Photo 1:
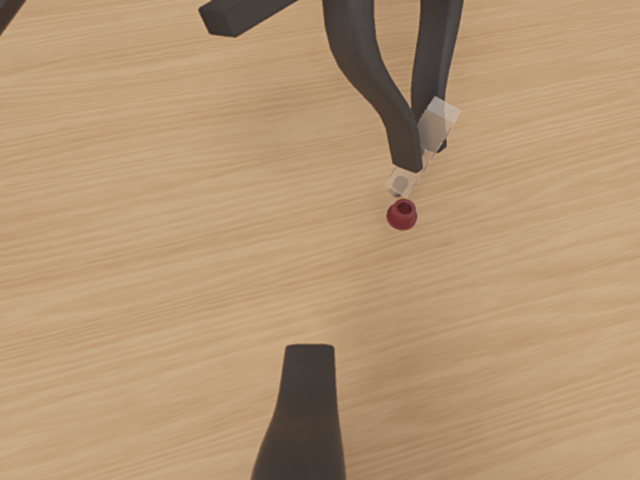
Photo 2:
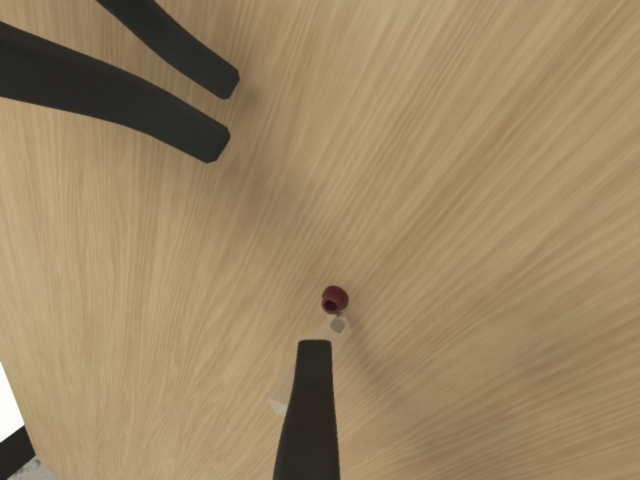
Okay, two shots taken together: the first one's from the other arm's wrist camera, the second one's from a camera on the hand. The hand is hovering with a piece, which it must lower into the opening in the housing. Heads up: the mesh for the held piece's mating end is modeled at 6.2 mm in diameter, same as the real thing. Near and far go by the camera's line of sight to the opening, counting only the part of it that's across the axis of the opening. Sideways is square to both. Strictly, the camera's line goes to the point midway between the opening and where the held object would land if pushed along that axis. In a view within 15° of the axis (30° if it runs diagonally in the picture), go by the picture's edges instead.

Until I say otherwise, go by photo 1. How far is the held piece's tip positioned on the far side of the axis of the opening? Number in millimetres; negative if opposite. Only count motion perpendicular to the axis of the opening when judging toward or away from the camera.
+5.3
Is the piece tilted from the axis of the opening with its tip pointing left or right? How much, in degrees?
Left, 9°
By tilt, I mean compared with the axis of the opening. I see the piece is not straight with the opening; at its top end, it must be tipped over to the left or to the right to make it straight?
It must be tipped to the left.
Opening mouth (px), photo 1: (404, 207)
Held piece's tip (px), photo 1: (395, 191)
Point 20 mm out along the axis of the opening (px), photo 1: (414, 179)
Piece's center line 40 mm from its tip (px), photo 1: (432, 129)
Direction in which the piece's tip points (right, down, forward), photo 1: [-0.16, 0.45, 0.88]
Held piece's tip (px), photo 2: (343, 316)
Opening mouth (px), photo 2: (330, 306)
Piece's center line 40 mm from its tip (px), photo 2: (296, 386)
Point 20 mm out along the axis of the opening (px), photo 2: (314, 333)
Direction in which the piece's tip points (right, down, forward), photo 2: [0.49, -0.43, 0.76]
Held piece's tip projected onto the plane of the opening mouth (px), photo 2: (345, 313)
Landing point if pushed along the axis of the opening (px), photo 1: (394, 195)
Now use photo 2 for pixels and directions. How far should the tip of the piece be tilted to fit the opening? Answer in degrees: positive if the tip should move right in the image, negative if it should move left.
-5°
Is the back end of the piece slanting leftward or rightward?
It slants leftward.
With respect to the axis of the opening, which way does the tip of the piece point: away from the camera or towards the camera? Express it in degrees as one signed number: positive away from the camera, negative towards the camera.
-7
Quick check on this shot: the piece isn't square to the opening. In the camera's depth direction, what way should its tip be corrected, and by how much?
Away from the camera, 7°
